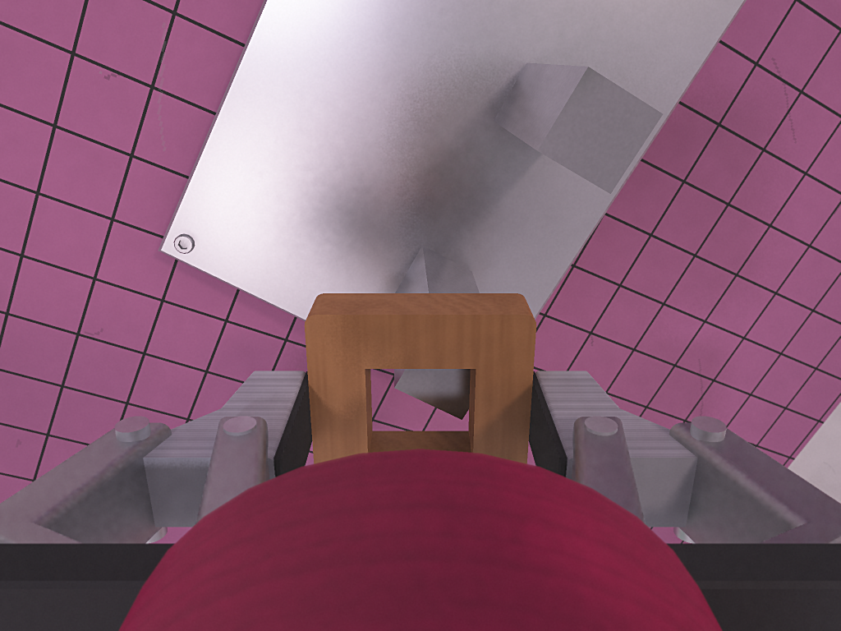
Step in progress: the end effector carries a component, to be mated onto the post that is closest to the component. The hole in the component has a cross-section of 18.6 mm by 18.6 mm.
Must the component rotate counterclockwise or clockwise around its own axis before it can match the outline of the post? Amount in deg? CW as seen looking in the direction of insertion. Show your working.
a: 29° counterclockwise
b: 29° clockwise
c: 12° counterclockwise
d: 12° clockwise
Across its leading end, its midline runs from (320, 387) to (520, 387)
Matched to the post, that would run from (330, 343) to (506, 430)
So it's rolled about 29° counterclockwise
=> b
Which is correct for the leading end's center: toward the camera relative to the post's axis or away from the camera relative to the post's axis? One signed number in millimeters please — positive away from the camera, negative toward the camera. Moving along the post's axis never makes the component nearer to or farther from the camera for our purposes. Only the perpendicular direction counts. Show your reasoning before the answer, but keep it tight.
Leading end at (420, 387), post at (447, 373)
Gap along the axis ≈ 1.1 mm
Pushed straight on, it lands at (420, 385)
Its miss has a component of 8.6 px away from the camera
Scale that way ≈ 4.69 px/mm
Offset = 8.6 / 4.69 = 1.8 mm
=> 1.8
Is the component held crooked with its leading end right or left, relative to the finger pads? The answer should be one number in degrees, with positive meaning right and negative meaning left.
0
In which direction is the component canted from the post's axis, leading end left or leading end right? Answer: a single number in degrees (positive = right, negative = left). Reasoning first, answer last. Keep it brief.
Leading end at (420, 387)
10 mm back along its center line: (420, 414)
If it were straight, that would be at (422, 415)
The difference has a component of 1.8 px left
At about 5.72 px/mm, that's 1.8 / 5.72 = 0.3 mm
Its rear end leans asin(0.3 / 10) = 2° that way, so its leading end points right
=> 2
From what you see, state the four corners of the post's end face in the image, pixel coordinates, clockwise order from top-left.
(432, 323), (502, 358), (462, 419), (394, 387)
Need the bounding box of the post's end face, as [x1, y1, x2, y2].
[394, 323, 502, 419]
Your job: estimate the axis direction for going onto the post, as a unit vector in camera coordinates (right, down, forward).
[-0.03, -0.37, 0.93]
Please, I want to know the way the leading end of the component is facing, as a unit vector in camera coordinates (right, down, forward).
[0.00, -0.36, 0.93]
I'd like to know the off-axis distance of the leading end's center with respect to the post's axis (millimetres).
5.8 mm
